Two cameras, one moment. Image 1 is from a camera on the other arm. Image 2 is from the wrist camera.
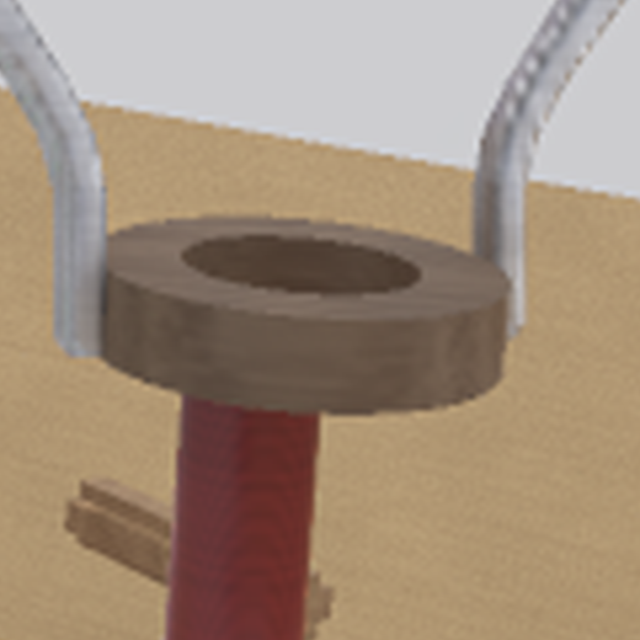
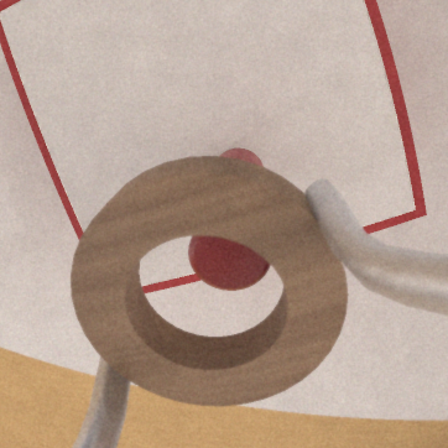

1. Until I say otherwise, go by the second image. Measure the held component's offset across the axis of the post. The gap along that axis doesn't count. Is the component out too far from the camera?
Yes
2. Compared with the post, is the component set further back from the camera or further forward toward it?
Further back
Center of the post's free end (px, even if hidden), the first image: (253, 369)
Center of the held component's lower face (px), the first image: (294, 352)
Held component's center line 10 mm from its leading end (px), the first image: (301, 267)
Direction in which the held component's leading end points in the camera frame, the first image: [-0.07, 0.99, 0.09]
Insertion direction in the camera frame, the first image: [-0.07, 0.99, 0.09]
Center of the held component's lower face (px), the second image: (210, 279)
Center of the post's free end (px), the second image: (229, 257)
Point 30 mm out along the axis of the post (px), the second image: (217, 362)
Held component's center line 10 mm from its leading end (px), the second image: (205, 308)
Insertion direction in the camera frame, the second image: [0.12, -0.29, 0.95]
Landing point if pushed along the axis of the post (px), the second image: (211, 274)
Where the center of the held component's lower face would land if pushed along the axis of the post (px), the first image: (293, 366)
